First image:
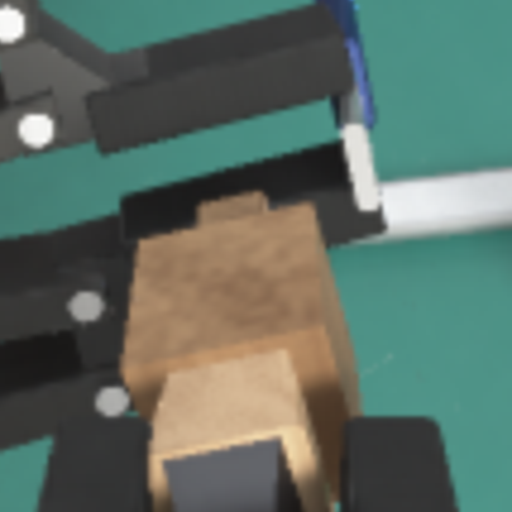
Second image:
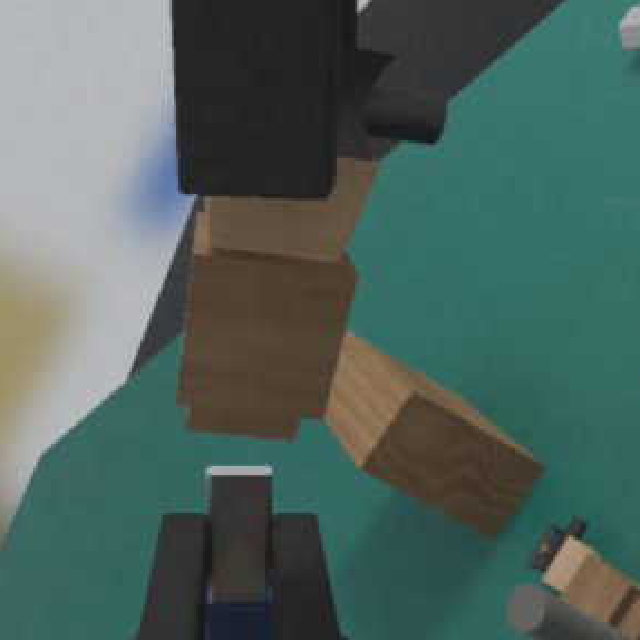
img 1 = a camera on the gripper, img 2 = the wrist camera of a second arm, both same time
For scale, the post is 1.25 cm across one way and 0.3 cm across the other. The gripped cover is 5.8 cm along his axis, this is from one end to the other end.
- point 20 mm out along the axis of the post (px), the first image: [371, 233]
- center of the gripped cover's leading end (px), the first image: [248, 256]
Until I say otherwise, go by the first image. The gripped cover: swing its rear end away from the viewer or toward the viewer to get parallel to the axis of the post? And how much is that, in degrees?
8.4° toward
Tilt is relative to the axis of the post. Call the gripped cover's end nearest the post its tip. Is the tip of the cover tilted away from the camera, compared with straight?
No
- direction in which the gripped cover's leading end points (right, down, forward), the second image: [-0.15, 0.92, 0.37]
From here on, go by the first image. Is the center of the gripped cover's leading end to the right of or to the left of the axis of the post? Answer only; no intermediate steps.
left
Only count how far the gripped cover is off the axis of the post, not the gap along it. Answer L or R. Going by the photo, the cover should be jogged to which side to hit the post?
R
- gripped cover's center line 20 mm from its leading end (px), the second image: [259, 309]
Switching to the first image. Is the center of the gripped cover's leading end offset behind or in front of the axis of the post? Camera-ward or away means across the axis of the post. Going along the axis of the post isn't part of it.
behind
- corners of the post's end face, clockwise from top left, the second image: [207, 466], [271, 466], [272, 475], [206, 475]
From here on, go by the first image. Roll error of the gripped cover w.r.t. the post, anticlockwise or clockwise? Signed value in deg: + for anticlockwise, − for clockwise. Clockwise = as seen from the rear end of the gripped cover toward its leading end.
1.8
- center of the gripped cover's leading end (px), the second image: [239, 422]
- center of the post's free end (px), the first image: [361, 167]
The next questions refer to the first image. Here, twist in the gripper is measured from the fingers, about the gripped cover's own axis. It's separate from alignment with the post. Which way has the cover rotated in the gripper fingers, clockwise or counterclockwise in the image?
Counterclockwise
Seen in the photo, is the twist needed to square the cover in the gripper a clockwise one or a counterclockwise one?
It's a clockwise twist.
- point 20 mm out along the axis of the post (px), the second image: [239, 377]
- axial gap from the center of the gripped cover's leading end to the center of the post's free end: 20 mm
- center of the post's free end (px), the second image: [239, 470]
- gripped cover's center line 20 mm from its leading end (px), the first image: [249, 364]
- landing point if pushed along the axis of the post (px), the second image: [239, 522]
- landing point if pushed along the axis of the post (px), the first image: [250, 190]
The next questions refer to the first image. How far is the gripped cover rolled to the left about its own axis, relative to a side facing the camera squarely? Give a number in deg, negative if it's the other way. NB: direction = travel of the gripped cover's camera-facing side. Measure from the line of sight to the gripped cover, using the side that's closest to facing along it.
14.2
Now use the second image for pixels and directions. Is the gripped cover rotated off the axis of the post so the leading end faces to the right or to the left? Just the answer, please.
left
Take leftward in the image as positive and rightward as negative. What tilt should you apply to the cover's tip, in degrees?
-8.4°
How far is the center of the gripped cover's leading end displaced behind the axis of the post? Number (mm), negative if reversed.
-15
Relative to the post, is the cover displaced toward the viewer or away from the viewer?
Toward the viewer
